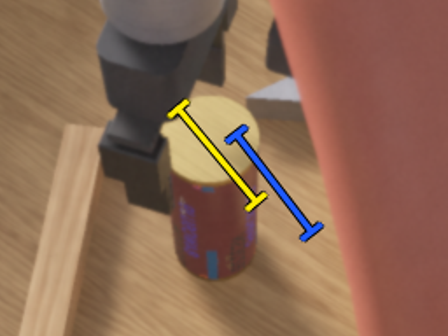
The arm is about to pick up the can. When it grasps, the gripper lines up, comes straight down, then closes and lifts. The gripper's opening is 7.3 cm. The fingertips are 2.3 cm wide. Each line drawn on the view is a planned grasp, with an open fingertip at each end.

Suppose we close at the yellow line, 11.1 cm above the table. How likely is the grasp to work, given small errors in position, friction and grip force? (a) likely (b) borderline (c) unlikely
a
